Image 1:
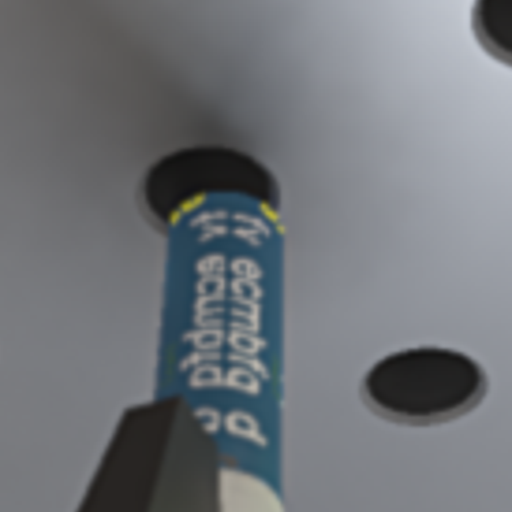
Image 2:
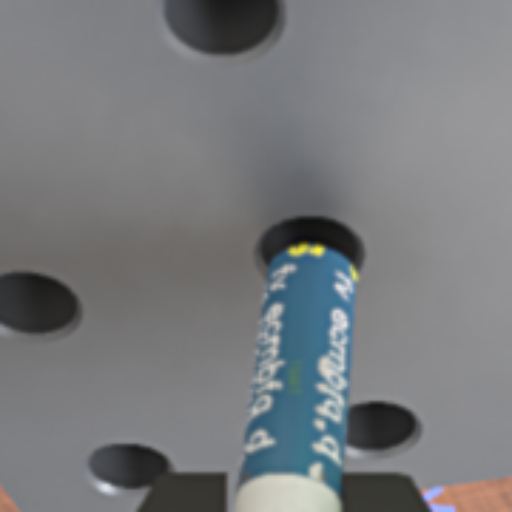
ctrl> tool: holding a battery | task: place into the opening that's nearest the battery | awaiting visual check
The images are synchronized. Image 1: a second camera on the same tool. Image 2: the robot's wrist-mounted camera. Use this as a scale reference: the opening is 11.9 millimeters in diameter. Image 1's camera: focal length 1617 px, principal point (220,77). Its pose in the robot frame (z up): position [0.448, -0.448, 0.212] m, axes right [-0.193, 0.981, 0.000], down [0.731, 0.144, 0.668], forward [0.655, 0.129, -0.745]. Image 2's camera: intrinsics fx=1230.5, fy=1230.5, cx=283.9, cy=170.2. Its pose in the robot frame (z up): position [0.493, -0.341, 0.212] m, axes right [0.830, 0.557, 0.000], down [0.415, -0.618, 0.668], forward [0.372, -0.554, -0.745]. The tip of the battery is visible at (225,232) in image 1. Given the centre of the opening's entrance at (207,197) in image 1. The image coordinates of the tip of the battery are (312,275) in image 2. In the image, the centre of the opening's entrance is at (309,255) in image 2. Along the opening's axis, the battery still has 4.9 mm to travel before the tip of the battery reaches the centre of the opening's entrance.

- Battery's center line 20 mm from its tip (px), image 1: (218,399)
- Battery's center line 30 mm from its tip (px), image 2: (289,493)
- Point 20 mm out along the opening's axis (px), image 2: (312,386)
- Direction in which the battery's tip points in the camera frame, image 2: [0.09, -0.66, 0.74]
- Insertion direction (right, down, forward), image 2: [0.00, -0.67, 0.74]
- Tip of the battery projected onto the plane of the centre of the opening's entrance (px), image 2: (311,245)
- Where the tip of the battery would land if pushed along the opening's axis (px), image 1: (225,194)
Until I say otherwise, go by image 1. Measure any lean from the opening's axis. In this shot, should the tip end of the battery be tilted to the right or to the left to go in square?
It should be tilted to the left.
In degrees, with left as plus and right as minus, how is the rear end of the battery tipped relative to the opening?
+2°
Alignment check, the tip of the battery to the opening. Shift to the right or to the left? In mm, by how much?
Left, 2 mm
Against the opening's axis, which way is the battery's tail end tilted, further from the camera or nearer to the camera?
Nearer
